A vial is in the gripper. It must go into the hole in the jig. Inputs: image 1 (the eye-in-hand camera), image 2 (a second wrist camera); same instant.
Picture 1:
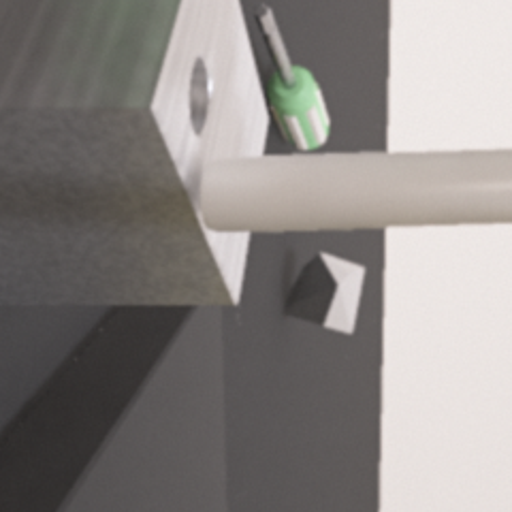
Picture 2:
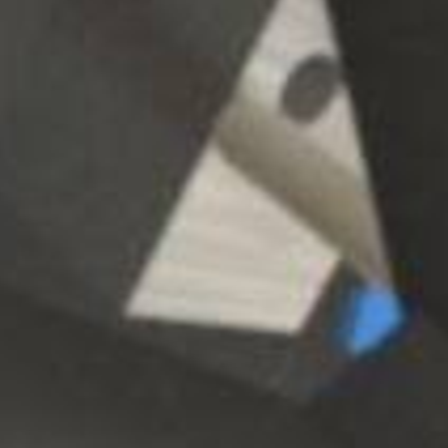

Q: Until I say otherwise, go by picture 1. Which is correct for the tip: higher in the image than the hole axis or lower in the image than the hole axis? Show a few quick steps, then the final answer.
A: Tip at (210, 195), hole at (201, 95)
Gap along the axis ≈ 1.2 mm
Pushed straight in, it lands at (199, 195)
Its miss has a component of 99.2 px down in the image
Scale that way ≈ 9.16 px/mm
Offset = 99.2 / 9.16 = 10.8 mm
Answer: lower

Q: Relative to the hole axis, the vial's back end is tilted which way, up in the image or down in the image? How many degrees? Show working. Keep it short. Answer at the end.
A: Tip at (210, 195)
30 mm back along its center line: (483, 186)
If it were straight, that would be at (483, 195)
The difference has a component of 8.7 px up in the image
At about 9.29 px/mm, that's 8.7 / 9.29 = 0.9 mm
Its back end leans asin(0.9 / 30) = 2° that way, so its tip points down in the image
Answer: up, 2°

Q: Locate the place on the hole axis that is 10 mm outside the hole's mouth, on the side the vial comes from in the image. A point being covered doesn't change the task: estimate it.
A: (291, 95)

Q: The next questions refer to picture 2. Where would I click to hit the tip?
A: (240, 129)

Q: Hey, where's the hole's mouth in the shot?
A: (312, 91)

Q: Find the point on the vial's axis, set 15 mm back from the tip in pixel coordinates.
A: (335, 204)

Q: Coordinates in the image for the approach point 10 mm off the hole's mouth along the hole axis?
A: (371, 140)

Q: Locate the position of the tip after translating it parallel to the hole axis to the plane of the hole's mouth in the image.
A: (233, 123)
